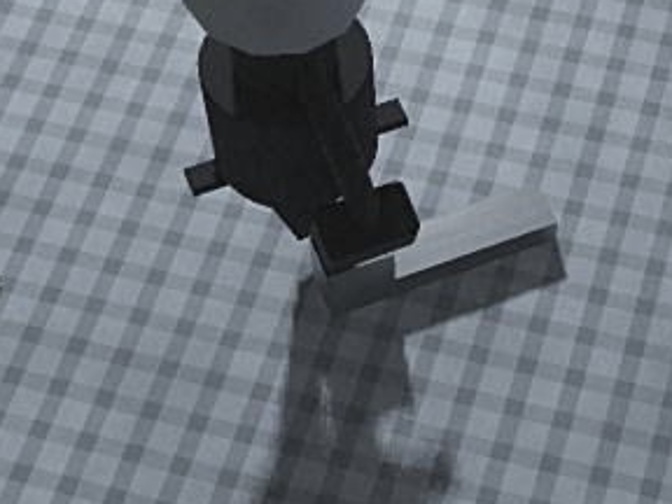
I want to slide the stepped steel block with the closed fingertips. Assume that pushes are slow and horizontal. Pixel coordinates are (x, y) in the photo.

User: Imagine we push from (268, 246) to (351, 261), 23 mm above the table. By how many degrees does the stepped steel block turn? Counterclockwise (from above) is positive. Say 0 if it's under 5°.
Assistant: 11
